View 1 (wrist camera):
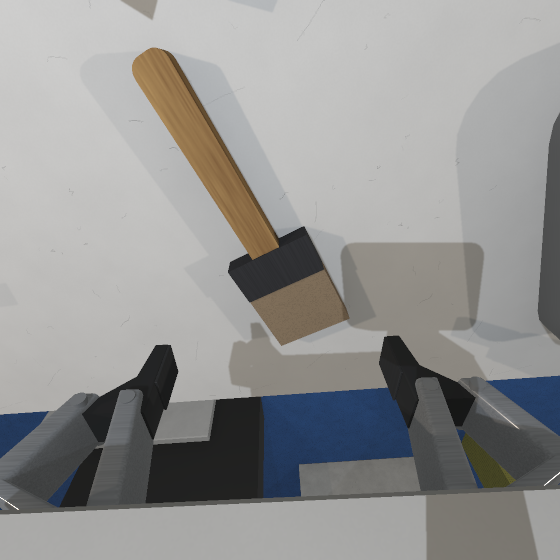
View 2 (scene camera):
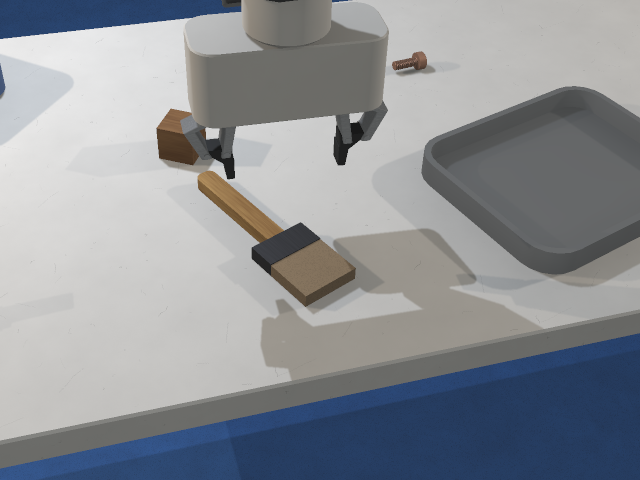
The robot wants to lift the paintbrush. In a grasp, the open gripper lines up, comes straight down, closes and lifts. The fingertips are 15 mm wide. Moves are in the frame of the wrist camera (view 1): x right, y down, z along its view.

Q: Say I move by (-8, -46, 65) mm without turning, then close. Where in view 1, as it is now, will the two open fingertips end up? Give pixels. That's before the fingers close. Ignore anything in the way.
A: (197, 254) and (333, 249)

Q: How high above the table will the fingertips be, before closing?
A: 8 mm

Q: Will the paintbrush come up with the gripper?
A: Yes
